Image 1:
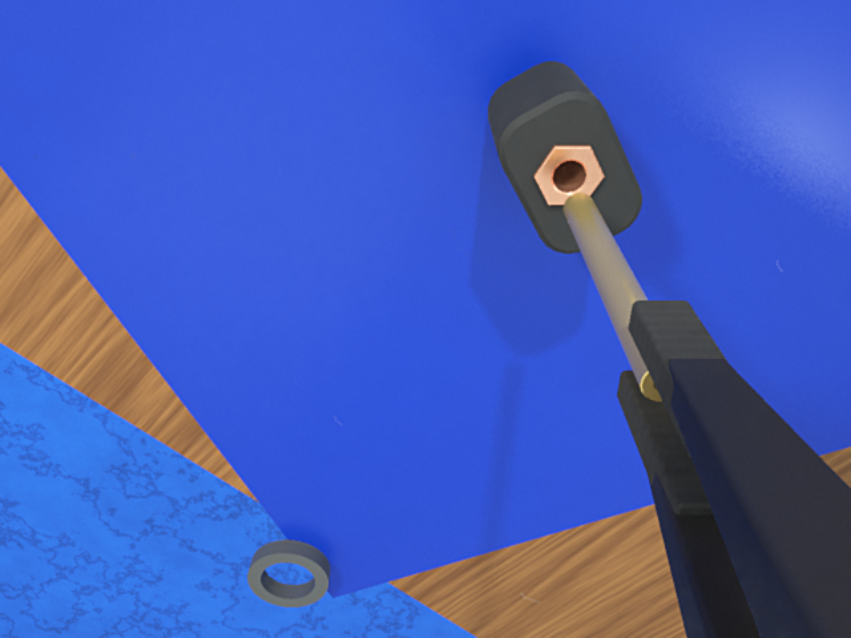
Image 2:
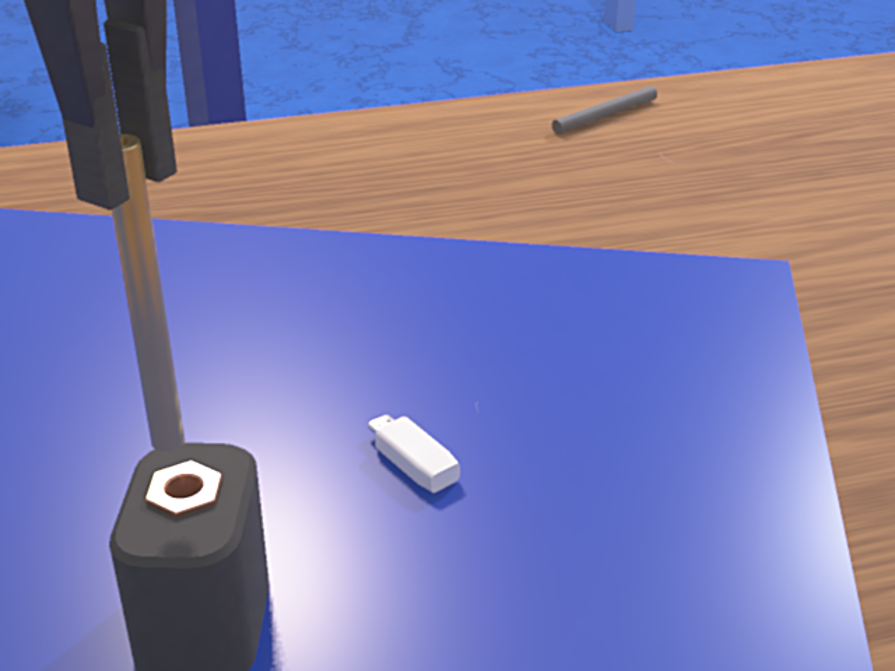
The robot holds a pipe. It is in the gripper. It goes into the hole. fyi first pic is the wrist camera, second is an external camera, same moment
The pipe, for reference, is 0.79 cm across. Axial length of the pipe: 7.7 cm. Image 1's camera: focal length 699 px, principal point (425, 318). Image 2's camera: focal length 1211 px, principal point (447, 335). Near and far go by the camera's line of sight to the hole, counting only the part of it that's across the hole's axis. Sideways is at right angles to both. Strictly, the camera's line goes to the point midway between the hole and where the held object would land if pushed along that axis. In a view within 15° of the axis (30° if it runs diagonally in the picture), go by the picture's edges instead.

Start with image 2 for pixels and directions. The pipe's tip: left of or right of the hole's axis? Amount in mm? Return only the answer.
Left, 2.0 mm
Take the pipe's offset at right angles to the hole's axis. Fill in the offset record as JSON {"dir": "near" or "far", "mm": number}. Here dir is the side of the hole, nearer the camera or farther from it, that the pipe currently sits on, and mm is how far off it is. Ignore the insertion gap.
{"dir": "near", "mm": 1.6}
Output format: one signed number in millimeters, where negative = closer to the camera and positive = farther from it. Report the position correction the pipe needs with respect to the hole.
1.6
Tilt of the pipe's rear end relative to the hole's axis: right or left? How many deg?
0°
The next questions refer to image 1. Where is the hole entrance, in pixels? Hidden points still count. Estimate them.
(569, 177)
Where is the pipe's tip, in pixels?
(578, 207)
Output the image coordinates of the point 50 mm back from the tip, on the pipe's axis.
(625, 302)
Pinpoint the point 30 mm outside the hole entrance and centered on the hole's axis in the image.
(591, 219)
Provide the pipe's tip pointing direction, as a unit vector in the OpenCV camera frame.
[0.01, -0.51, 0.86]
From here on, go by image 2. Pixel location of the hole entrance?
(183, 485)
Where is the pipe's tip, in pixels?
(168, 441)
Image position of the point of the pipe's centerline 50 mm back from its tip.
(138, 258)
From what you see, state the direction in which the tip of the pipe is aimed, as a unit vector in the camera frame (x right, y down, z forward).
[0.00, 0.83, 0.56]
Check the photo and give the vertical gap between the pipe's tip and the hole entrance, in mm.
15.7 mm
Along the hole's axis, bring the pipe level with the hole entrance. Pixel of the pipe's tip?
(176, 491)
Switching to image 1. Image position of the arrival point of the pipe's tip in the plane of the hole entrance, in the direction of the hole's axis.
(568, 186)
